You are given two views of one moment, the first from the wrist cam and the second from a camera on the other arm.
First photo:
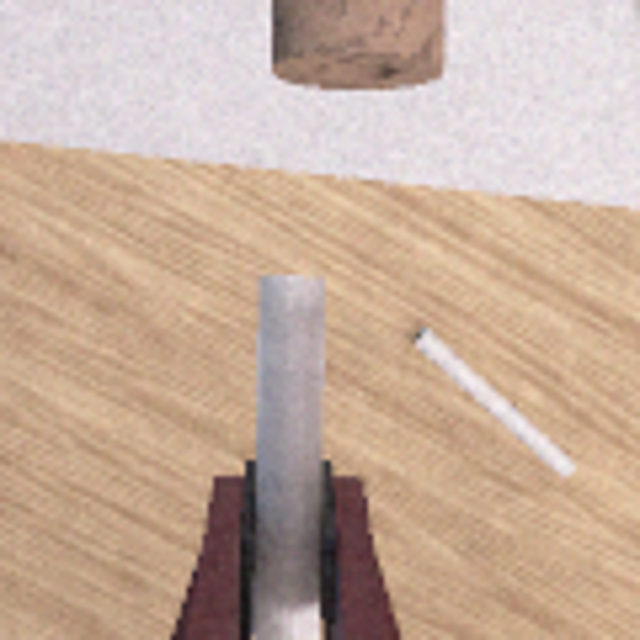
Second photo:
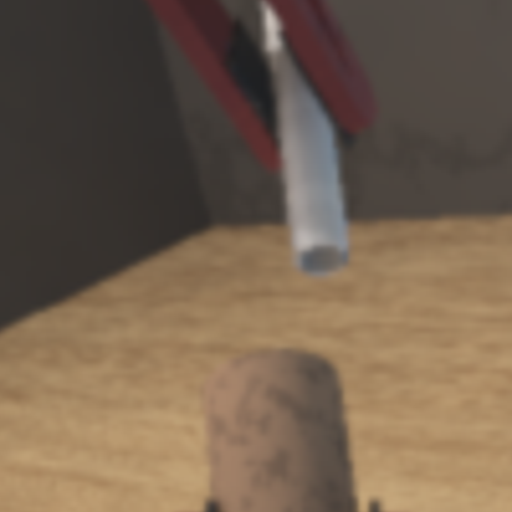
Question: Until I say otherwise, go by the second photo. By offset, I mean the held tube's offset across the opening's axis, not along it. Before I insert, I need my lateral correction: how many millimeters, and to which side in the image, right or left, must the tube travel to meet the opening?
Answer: 8.5 mm, left
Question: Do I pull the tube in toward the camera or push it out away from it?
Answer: Pull it in toward the camera, 2.6 mm.
